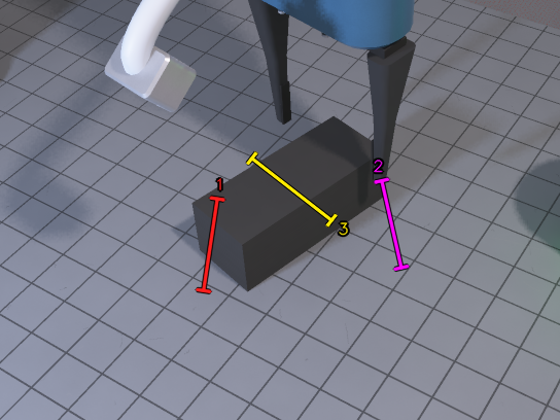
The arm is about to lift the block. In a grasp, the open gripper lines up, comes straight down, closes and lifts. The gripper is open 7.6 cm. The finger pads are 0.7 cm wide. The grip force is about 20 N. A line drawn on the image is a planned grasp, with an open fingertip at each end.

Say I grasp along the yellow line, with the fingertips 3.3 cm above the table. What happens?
It's held firmly, and lifts cleanly.
